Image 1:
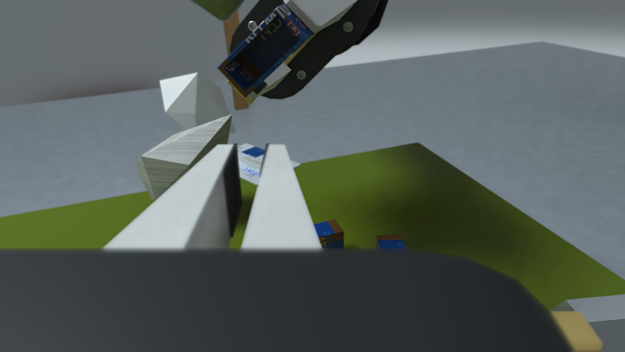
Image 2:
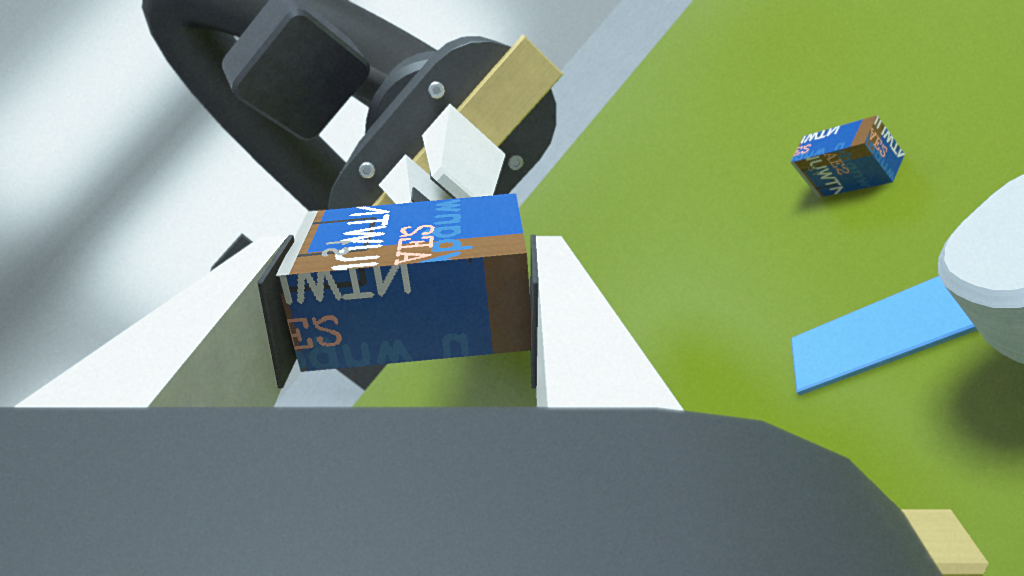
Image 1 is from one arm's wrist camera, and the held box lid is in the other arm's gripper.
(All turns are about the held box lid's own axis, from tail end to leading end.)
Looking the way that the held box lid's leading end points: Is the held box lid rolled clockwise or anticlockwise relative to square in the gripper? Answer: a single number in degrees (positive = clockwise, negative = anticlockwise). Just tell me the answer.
-4
